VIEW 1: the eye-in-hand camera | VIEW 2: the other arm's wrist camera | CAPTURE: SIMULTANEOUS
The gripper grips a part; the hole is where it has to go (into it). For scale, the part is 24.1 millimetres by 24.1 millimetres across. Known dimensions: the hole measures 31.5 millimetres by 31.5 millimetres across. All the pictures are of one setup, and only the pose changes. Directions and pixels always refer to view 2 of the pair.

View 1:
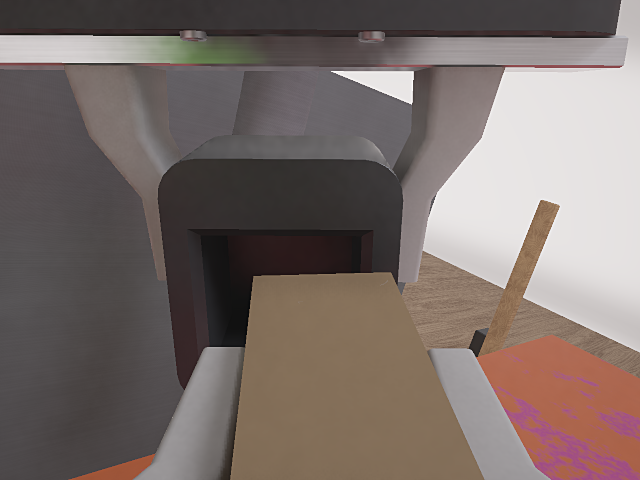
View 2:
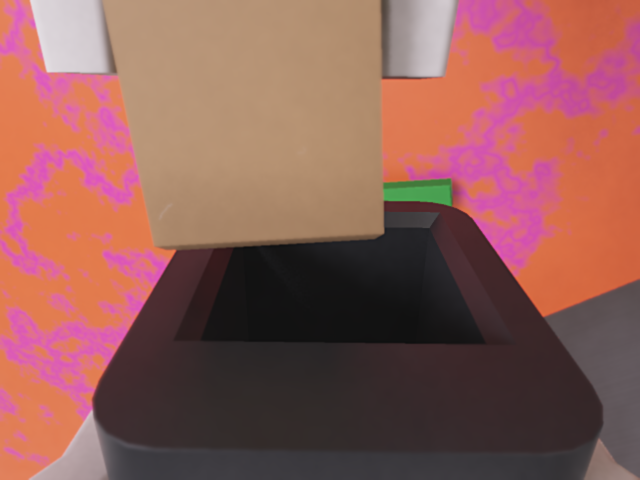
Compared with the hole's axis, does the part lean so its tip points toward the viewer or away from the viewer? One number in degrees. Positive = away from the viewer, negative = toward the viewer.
-3.1
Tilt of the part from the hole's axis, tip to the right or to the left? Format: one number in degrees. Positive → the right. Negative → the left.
4.3
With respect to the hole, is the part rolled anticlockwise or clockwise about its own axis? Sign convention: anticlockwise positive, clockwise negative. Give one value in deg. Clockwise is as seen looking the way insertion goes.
0.0
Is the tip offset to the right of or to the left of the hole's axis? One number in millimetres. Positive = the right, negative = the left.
-8.1
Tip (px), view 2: (278, 210)
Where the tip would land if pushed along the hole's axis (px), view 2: (279, 262)

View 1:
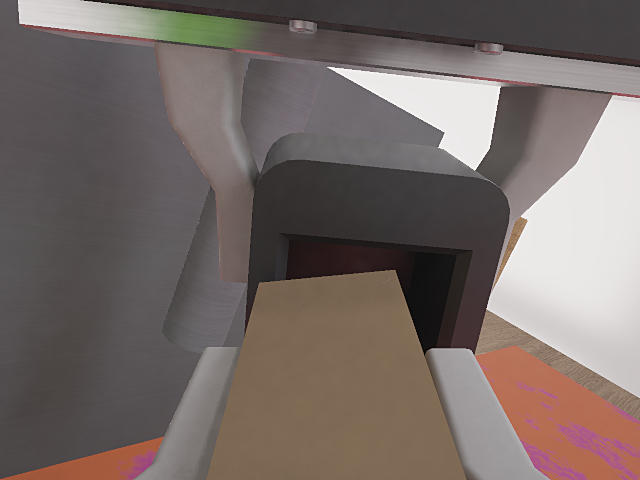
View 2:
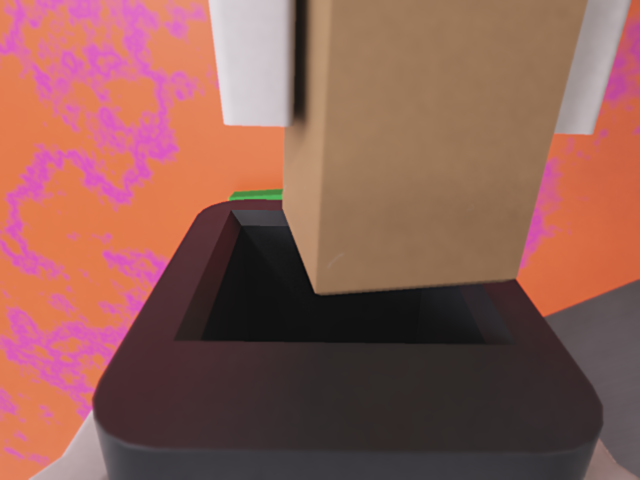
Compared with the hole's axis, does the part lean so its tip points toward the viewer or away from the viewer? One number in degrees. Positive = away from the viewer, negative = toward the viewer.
-0.5
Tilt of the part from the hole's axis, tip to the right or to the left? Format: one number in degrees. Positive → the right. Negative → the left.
-2.1
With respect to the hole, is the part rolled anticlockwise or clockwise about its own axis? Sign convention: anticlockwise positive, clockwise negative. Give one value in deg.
12.4
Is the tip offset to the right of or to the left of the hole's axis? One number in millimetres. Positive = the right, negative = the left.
6.0
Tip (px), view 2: (384, 245)
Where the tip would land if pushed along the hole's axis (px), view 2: (383, 260)
